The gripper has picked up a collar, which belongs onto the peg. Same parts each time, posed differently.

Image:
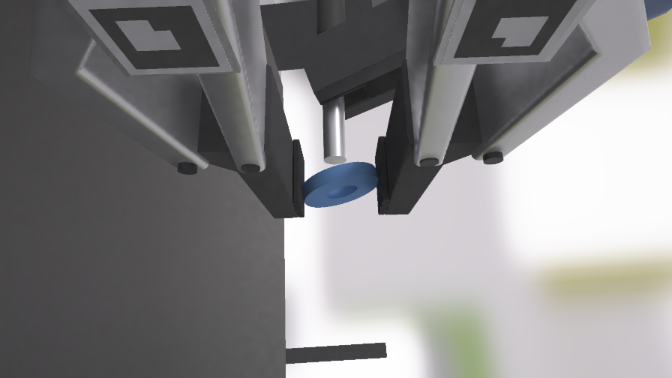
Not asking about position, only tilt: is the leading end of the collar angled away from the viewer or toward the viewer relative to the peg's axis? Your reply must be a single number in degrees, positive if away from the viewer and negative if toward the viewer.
1

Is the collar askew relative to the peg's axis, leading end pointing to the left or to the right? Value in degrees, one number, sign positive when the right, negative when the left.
-14

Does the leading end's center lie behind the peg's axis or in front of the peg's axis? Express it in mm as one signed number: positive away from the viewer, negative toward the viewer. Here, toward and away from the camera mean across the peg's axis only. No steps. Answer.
-8.7

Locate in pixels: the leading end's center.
[338, 179]

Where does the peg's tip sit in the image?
[335, 160]

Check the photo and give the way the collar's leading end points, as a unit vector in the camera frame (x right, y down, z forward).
[-0.27, -0.91, 0.32]

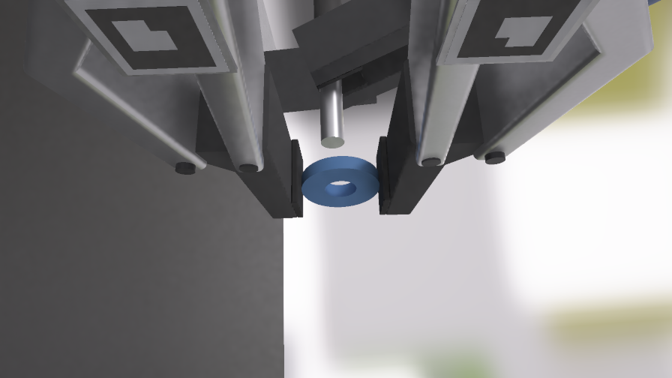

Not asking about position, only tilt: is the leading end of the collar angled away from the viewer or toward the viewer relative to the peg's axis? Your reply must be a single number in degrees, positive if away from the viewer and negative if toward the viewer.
6

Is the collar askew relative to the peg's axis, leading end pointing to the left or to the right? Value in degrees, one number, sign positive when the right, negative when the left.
0

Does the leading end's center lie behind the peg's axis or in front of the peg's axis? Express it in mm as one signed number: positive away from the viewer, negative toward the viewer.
0.0

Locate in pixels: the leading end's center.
[340, 177]

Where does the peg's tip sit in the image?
[332, 142]

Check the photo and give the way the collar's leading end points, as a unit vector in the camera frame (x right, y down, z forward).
[-0.04, -0.87, 0.50]

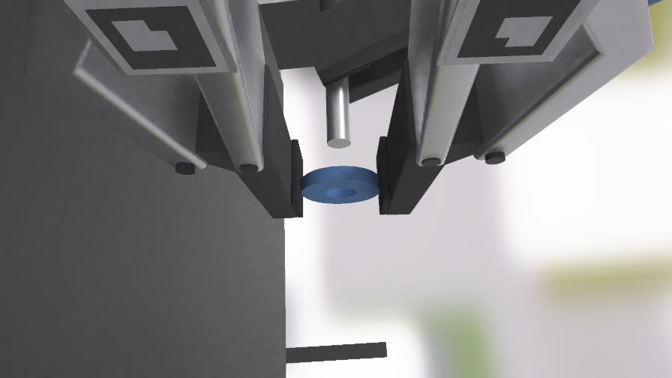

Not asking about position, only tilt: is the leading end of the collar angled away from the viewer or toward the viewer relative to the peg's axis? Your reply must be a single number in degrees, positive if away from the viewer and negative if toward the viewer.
0

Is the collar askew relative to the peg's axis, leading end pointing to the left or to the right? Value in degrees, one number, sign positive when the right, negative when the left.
0

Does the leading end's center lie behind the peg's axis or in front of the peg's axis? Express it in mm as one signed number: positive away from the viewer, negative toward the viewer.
0.0

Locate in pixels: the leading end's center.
[340, 179]

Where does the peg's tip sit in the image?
[339, 143]

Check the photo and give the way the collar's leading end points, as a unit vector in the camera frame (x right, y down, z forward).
[-0.03, -0.95, 0.31]

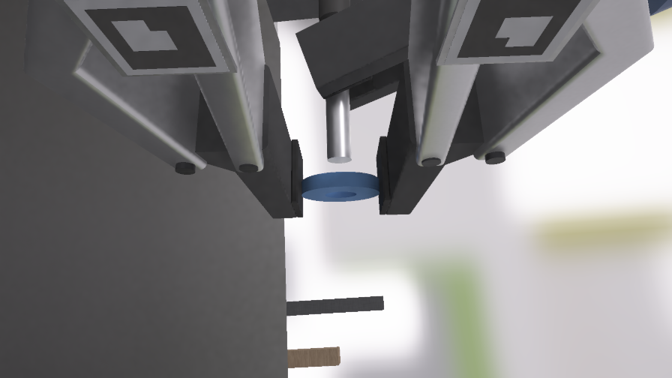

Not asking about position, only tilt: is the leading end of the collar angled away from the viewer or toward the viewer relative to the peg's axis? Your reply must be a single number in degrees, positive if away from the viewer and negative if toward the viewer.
0

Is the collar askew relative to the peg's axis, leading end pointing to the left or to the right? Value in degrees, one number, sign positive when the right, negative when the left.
0

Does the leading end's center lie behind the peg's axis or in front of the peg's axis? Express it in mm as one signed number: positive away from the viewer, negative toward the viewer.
0.6

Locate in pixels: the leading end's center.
[340, 181]

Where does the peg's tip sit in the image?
[339, 160]

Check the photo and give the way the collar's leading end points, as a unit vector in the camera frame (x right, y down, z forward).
[-0.03, -0.98, 0.21]
